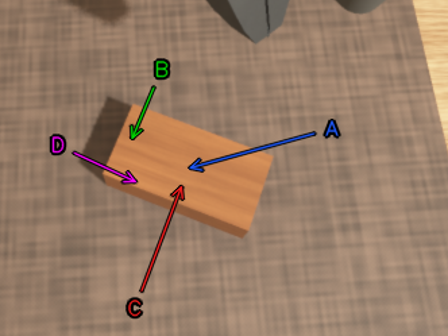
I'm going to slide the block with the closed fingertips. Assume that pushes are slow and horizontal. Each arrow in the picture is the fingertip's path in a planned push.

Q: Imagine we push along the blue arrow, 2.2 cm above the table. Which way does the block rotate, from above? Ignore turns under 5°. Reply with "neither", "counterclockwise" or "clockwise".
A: clockwise
